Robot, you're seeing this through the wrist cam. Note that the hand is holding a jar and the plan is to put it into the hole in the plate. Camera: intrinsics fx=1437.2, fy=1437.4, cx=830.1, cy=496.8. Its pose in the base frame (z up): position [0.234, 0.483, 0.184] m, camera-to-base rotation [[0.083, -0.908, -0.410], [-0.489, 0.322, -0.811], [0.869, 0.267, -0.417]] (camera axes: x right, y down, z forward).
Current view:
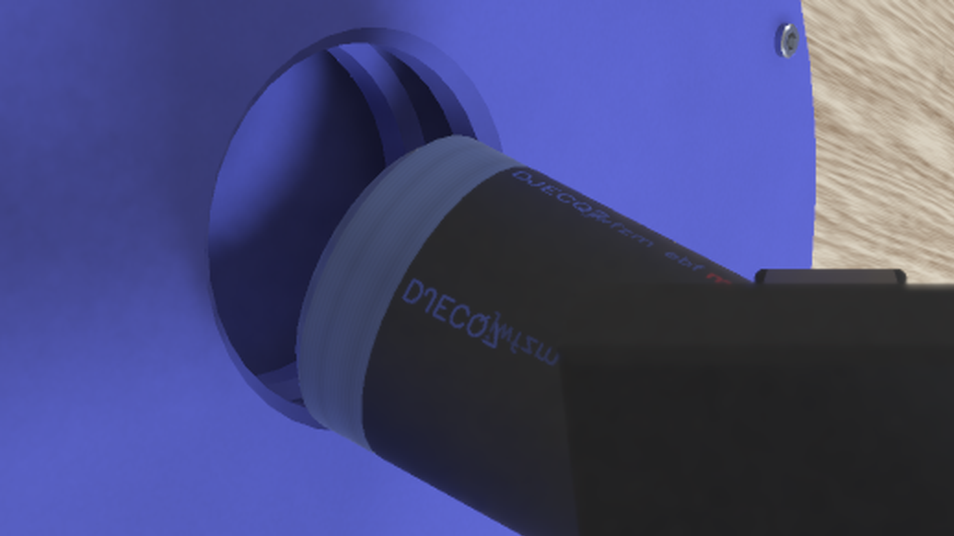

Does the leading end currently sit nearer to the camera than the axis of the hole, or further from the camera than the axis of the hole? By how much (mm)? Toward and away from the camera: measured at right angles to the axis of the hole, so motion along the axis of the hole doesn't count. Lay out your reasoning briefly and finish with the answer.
Leading end at (391, 278), hole at (374, 236)
Gap along the axis ≈ 7.6 mm
Pushed straight in, it lands at (344, 265)
Its miss has a component of 23.0 px nearer to the camera
Scale that way ≈ 6.17 px/mm
Offset = 23.0 / 6.17 = 3.7 mm
Final answer: 3.7 mm nearer

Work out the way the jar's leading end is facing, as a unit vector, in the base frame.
[0.30, 0.18, -0.94]

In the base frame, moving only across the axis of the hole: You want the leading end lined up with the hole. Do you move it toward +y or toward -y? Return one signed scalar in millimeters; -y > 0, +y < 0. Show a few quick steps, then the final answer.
Move toward the bottom of the picture ≈ -4.3 mm, along [-0.93, 0.37, 0.00]
Move further from the camera ≈ 3.7 mm, along [-0.37, -0.93, 0.00]
y: -4.3 × 0.37 + 3.7 × -0.93 = -5.0 mm
Final answer: 5.0

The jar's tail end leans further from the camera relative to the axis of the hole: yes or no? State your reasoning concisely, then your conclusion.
If it were straight, the jar would be seen about 47° from end-on
It's seen about 64° from end-on
Its tail end leans 64 - 47 = 17° further from the camera, so its leading end points nearer to the camera
Final answer: Yes

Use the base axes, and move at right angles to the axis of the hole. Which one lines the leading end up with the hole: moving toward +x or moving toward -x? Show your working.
Move toward the bottom of the picture ≈ -4.3 mm, along [-0.93, 0.37, 0.00]
Move further from the camera ≈ 3.7 mm, along [-0.37, -0.93, 0.00]
x: -4.3 × -0.93 + 3.7 × -0.37 = 2.6 mm
Final answer: +x

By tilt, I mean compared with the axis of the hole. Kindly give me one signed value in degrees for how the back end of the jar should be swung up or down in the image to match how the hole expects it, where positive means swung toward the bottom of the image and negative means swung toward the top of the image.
-12°

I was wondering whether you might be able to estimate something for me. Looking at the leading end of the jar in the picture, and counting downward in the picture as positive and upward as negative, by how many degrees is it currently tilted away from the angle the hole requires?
-12°

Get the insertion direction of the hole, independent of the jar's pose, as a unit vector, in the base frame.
[0.00, 0.00, -1.00]
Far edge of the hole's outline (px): (492, 269)
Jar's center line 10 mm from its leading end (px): (464, 316)
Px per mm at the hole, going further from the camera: 6.1
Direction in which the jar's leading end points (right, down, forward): [-0.88, -0.47, 0.12]
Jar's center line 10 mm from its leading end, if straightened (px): (456, 296)
